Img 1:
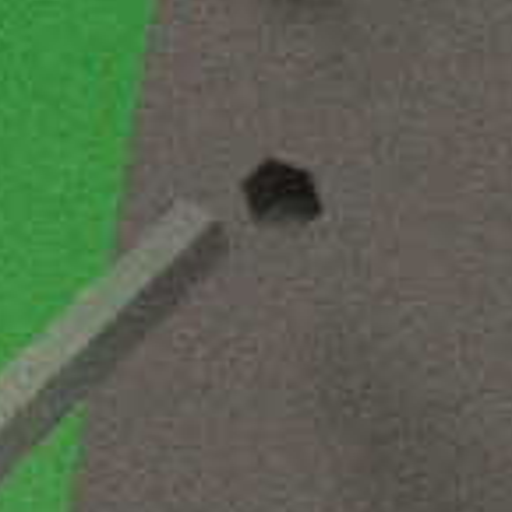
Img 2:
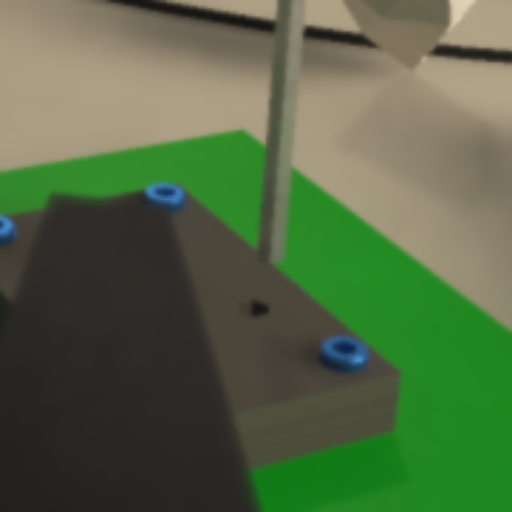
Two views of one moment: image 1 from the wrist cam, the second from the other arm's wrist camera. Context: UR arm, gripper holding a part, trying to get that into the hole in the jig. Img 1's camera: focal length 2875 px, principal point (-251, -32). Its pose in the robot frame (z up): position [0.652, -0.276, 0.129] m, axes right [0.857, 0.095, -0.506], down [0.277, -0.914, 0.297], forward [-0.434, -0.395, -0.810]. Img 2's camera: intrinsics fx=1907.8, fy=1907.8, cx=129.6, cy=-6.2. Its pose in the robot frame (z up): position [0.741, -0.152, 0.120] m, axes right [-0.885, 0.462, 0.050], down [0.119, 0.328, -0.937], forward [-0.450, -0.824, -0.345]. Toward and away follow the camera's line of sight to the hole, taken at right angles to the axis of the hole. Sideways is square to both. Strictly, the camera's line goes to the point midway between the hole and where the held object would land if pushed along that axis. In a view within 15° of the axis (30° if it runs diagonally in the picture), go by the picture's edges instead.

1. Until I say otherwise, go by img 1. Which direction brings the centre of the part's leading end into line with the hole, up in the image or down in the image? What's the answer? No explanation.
Down
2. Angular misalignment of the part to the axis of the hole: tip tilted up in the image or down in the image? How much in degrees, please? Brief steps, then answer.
Tip at (195, 236)
20 mm back along its center line: (38, 389)
If it were straight, that would be at (38, 389)
The difference has a component of 0.0 px down in the image
At about 20.87 px/mm, that's 0.0 / 20.87 = 0.0 mm
Its tail end leans asin(0.0 / 20) = 0° that way
=> 0°
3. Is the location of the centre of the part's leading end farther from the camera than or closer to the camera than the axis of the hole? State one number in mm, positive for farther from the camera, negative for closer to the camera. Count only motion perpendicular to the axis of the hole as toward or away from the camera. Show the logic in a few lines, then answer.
Img 1: tip at (195, 236), hole at (282, 198)
Img 2: tip at (270, 258), hole at (252, 308)
Let g be the gap along the axis, d the offset away from img 1's camera, and s the offset downward in img 1
s ≈ -1.9 mm
In img 1 it looks 4.8 mm out along the axis: 0.51 g + 0.86 d + 0.01 s = 4.8
In img 2 it looks 7.1 mm out along the axis: 0.87 g + 0.49 d - 0.03 s = 7.1
Solving: g = 7.4 mm, d = 1.2 mm
=> 1.2
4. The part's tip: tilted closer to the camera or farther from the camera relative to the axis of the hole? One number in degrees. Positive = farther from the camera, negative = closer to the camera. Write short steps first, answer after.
Tip at (195, 236)
20 mm back along its center line: (38, 389)
If it were straight, that would be at (38, 389)
The difference has a component of 0.0 px farther from the camera
At about 16.54 px/mm, that's 0.0 / 16.54 = 0.0 mm
Its tail end leans asin(0.0 / 20) = 0° that way
=> 0
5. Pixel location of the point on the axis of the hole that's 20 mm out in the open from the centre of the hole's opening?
(140, 341)
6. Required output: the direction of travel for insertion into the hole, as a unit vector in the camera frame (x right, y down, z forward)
[0.51, -0.30, 0.81]
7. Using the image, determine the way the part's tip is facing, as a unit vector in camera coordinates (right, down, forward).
[0.51, -0.30, 0.81]
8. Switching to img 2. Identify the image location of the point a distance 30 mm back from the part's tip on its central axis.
(286, 57)
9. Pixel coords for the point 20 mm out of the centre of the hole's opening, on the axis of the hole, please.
(263, 178)
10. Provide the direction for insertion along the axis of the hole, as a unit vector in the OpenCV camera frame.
[-0.05, 0.94, 0.34]
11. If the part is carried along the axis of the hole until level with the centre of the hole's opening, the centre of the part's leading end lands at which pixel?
(266, 304)
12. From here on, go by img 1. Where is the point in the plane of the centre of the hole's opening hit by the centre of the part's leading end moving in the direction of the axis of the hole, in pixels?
(245, 187)
